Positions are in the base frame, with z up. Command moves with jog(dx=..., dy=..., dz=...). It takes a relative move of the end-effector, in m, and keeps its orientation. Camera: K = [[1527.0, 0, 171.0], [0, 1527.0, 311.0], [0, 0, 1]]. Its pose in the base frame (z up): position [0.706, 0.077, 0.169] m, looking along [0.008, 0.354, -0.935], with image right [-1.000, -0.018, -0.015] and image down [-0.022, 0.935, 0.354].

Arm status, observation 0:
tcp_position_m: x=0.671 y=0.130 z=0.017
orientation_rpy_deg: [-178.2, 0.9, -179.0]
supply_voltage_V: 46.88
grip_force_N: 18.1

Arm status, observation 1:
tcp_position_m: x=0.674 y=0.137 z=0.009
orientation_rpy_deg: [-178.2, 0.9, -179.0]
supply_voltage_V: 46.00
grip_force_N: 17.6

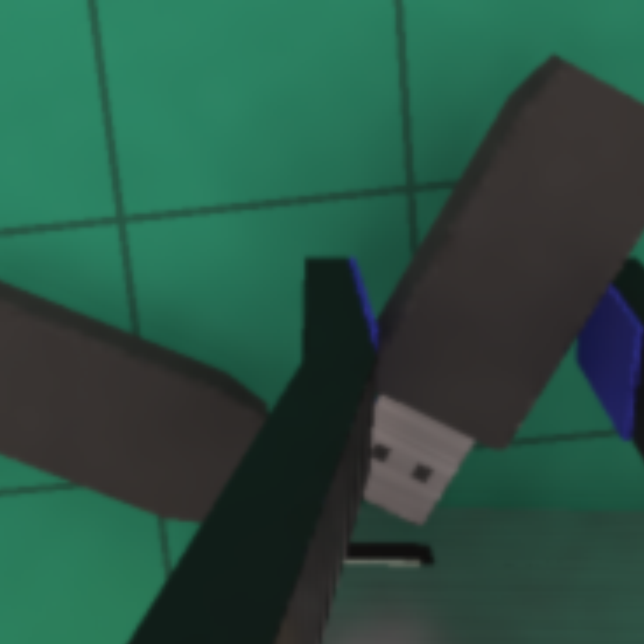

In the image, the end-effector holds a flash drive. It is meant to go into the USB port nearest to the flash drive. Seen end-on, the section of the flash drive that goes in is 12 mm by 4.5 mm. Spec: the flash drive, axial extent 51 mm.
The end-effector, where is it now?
x=0.674 y=0.137 z=0.009
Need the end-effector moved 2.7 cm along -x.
jog(dx=-0.027, dy=0.000, dz=0.000)
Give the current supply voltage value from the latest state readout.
46.00 V
